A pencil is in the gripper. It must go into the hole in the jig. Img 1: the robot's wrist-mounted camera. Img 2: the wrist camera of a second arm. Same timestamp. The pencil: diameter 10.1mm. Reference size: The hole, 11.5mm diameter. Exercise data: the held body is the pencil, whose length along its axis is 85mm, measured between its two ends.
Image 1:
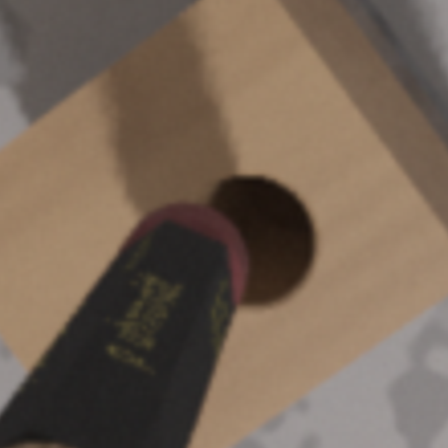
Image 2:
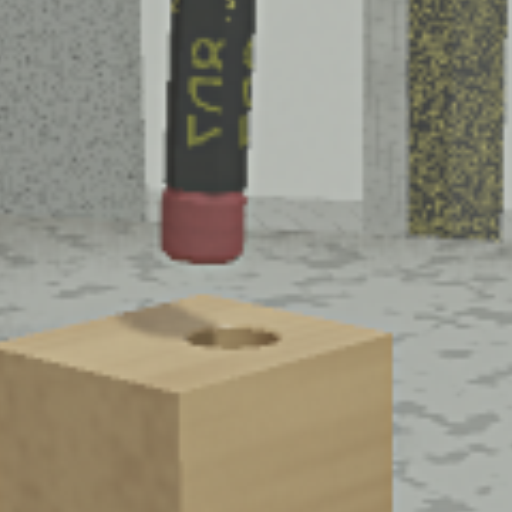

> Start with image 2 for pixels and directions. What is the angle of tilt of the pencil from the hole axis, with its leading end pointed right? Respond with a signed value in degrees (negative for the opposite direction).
-4
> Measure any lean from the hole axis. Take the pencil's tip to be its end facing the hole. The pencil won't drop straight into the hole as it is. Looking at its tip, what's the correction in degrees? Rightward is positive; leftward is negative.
+4°
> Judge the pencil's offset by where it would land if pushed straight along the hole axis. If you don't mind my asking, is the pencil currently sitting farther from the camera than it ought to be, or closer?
closer
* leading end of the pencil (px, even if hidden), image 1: (186, 262)
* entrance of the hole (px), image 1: (248, 241)
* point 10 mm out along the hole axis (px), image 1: (231, 263)
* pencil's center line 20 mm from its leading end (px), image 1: (157, 316)
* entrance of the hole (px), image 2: (232, 336)
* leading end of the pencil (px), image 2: (200, 257)
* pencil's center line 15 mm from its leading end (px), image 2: (207, 131)
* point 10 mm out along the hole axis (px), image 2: (231, 255)
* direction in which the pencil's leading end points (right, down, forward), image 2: [-0.08, 0.94, 0.34]
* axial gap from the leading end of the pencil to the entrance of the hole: 9.9 mm
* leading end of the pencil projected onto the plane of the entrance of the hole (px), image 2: (202, 338)
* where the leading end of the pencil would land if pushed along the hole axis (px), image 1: (205, 241)
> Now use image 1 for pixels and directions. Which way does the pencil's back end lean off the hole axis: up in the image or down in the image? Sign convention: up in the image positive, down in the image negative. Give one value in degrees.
0
